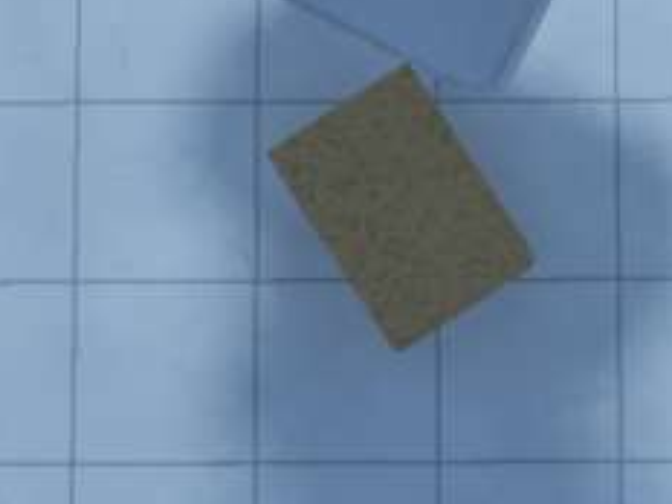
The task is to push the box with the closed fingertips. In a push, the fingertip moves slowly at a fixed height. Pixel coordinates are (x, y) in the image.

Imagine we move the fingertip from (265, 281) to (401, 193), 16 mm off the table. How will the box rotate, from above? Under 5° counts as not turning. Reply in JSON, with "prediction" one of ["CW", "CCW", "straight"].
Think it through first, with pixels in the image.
In the image, it goes mostly right.
The center of mass is at (403, 211).
The push's line passes above the center of mass.
Pushing right, above the center of mass, turns it clockwise.
Answer: {"prediction": "CW"}
